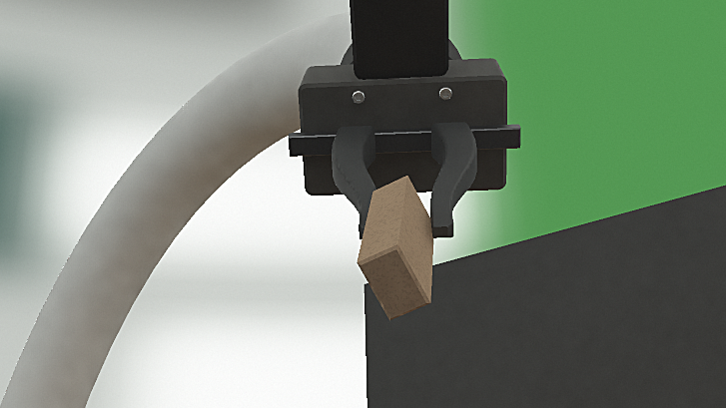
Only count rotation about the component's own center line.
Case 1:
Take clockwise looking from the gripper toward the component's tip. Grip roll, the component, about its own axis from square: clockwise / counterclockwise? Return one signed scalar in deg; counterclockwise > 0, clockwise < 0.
-25.4
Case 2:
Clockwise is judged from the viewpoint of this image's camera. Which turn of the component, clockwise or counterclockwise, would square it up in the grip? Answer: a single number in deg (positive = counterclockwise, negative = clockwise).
-25.4
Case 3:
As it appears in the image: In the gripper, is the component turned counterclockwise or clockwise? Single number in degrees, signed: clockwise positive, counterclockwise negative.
-25.4
